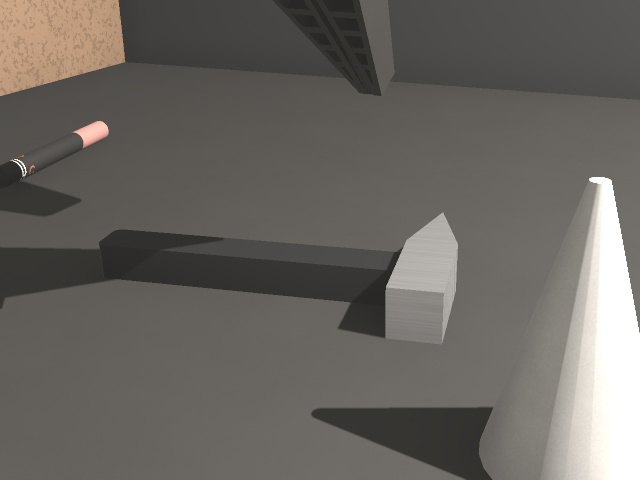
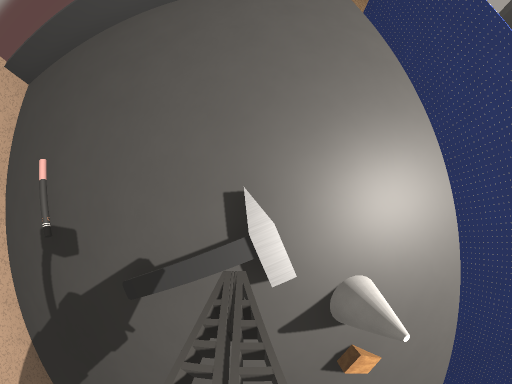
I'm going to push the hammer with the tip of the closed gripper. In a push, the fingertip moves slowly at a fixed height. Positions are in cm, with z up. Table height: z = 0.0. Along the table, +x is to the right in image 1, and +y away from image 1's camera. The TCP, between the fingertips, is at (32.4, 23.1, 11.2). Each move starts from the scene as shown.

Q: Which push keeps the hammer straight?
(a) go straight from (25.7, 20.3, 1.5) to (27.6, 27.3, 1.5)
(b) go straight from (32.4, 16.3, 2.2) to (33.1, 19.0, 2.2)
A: (b)
